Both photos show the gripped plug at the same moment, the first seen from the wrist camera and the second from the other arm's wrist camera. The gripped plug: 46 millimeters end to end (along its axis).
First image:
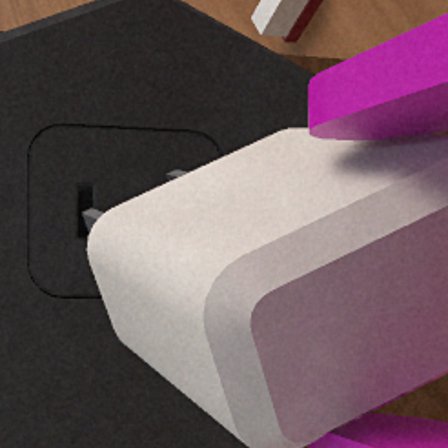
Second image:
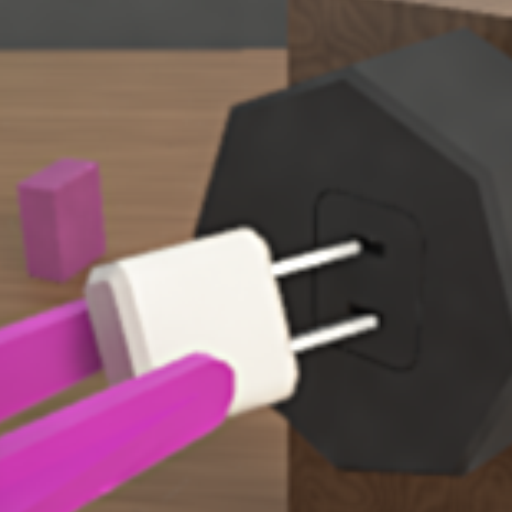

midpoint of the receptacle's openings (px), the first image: (129, 212)
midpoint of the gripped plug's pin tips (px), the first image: (135, 212)
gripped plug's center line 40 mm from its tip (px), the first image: (349, 287)
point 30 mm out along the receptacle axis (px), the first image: (265, 182)
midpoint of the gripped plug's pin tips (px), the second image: (357, 284)
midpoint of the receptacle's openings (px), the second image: (365, 281)
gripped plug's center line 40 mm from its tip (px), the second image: (149, 346)
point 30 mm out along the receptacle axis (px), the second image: (241, 342)
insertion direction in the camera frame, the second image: [0.75, -0.38, 0.54]
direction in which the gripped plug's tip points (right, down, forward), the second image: [0.89, -0.28, 0.37]
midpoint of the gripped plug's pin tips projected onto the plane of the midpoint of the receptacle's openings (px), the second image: (364, 281)
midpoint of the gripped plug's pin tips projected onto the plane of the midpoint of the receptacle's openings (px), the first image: (129, 213)
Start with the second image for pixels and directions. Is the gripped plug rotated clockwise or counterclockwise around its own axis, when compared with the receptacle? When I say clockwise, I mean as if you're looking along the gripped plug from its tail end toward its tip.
counterclockwise
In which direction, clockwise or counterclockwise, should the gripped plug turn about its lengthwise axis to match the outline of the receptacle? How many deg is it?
clockwise, 25°
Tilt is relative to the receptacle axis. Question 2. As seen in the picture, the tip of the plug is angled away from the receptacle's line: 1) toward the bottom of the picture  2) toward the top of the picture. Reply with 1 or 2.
1
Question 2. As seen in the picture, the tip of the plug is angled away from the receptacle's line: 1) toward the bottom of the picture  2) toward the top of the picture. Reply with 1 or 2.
1
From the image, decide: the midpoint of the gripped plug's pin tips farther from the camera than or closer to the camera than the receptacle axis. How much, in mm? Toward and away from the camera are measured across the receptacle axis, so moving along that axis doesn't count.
farther, 0.1 mm
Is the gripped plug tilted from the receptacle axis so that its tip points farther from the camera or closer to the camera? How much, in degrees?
closer, 11°
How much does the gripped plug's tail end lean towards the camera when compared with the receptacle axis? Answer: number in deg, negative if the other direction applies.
-11
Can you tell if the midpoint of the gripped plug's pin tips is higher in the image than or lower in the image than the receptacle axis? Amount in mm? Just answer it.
higher, 0.1 mm
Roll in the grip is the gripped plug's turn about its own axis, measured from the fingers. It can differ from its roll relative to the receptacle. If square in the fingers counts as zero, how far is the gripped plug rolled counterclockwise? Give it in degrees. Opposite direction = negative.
25
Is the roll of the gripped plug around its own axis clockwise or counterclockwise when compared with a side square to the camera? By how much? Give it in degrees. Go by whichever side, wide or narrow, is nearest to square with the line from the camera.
clockwise, 5°
